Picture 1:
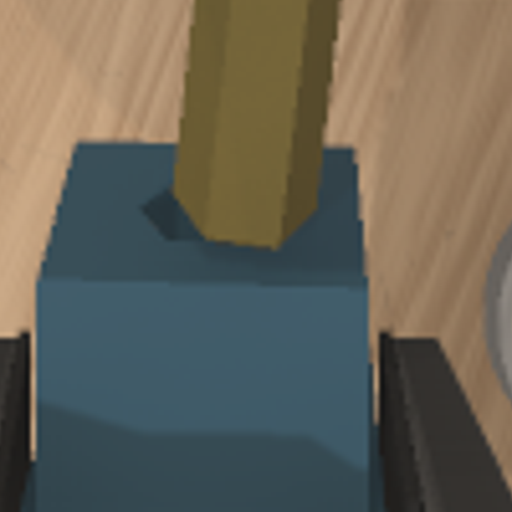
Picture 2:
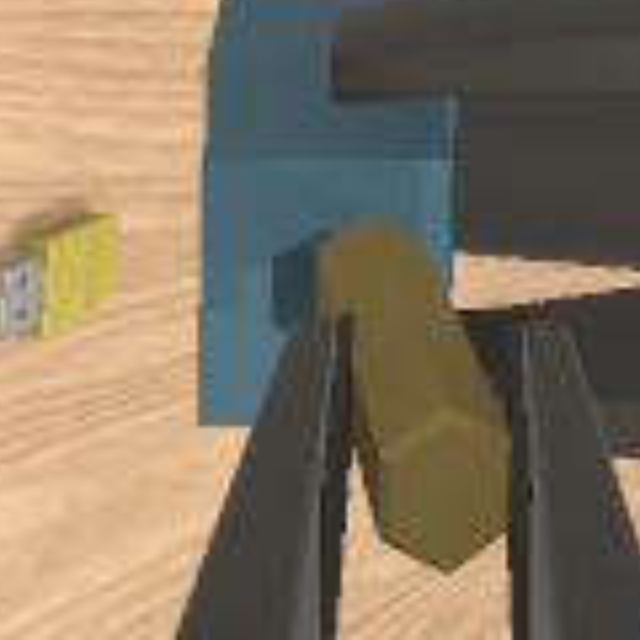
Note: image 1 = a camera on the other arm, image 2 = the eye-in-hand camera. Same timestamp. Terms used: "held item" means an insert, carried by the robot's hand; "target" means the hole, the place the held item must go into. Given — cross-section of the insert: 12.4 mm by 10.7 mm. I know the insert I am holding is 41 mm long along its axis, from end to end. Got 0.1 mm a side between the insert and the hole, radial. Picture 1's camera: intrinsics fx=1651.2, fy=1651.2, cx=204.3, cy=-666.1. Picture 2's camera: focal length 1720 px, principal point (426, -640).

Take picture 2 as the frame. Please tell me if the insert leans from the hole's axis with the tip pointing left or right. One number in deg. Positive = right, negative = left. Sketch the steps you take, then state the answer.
Tip at (369, 273)
30 mm back along its center line: (423, 424)
If it were straight, that would be at (368, 468)
The difference has a component of 54.3 px right
At about 12.05 px/mm, that's 54.3 / 12.05 = 4.5 mm
Its back end leans asin(4.5 / 30) = 9° that way, so its tip points left
=> -9
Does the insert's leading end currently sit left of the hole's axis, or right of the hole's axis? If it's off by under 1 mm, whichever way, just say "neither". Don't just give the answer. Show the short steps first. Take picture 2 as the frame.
Tip at (369, 273), hole at (323, 293)
Gap along the axis ≈ 2.1 mm
Pushed straight in, it lands at (369, 262)
Its miss has a component of 45.2 px right
Scale that way ≈ 9.86 px/mm
Offset = 45.2 / 9.86 = 4.6 mm
=> Right
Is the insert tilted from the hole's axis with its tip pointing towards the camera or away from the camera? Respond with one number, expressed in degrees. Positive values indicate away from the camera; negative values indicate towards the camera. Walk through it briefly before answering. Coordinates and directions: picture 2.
Tip at (369, 273)
30 mm back along its center line: (423, 424)
If it were straight, that would be at (368, 468)
The difference has a component of 40.7 px towards the camera
At about 12.01 px/mm, that's 40.7 / 12.01 = 3.4 mm
Its back end leans asin(3.4 / 30) = 7° that way, so its tip points away from the camera
=> 7
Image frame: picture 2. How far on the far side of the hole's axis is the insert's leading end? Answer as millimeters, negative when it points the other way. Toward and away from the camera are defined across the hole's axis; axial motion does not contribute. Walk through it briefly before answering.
Picture 2: tip at (369, 273), hole at (323, 293)
Picture 1: tip at (242, 209), hole at (209, 207)
Let g be the gap along the axis, d the offset away from picture 2's camera, and s the offset to the right in picture 2
s ≈ 4.6 mm
In picture 2 it looks -1.9 mm out along the axis: 0.48 g + 0.88 d - 0.02 s = -1.9
In picture 1 it looks -0.1 mm out along the axis: 0.9 g + 0.03 d - 0.43 s = -0.1
Solving: g = 2.2 mm, d = -3.3 mm
=> -3.3
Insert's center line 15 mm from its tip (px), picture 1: (262, 46)
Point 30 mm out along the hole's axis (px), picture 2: (312, 489)
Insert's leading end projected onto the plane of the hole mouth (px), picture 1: (242, 235)
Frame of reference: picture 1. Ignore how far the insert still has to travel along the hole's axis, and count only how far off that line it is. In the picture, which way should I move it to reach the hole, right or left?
left
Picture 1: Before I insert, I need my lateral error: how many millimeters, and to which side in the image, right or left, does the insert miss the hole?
3.0 mm, right
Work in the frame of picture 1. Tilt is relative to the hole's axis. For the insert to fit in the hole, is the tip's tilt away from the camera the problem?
Yes
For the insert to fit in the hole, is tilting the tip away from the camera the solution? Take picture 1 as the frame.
No
